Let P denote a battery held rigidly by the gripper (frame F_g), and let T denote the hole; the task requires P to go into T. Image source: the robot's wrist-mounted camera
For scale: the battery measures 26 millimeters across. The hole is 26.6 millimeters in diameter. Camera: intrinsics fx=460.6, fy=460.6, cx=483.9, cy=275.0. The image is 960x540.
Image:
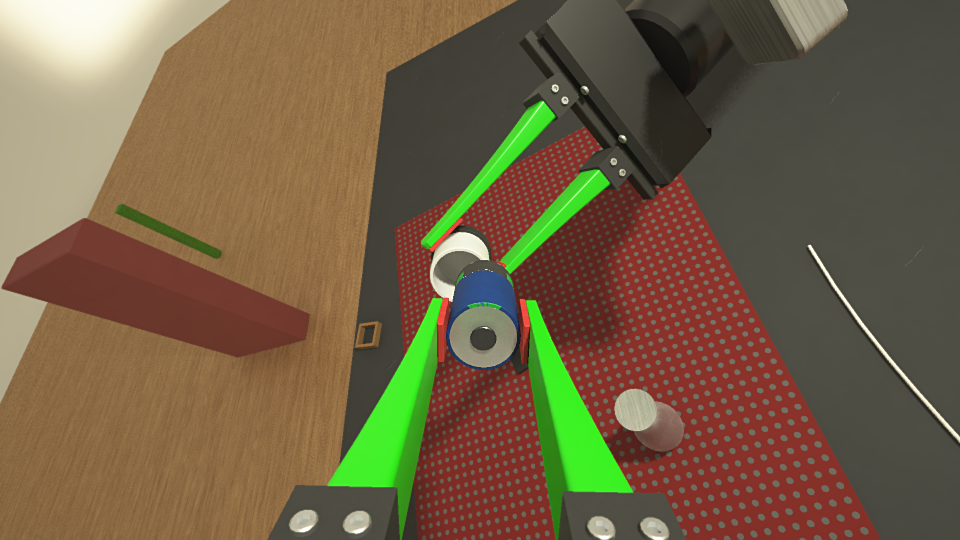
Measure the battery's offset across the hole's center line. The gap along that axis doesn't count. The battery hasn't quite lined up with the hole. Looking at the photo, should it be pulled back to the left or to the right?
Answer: It should be pulled back to the left.
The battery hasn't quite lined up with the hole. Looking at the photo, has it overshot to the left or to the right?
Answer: It has overshot to the right.
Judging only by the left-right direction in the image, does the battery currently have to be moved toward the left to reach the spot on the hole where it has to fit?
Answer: Yes
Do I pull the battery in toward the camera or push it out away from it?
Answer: Push it out away from the camera, 3.5 mm.
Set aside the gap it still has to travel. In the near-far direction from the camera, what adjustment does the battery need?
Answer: Move it farther from the camera.
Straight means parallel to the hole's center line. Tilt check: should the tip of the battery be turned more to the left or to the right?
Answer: left
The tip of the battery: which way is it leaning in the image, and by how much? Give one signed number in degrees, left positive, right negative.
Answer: -1.5°
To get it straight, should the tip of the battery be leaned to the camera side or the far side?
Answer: Lean it 3.7° to the camera side.
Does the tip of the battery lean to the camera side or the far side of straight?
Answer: It leans to the far side, by 3.7°.
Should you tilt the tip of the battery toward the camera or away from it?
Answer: toward
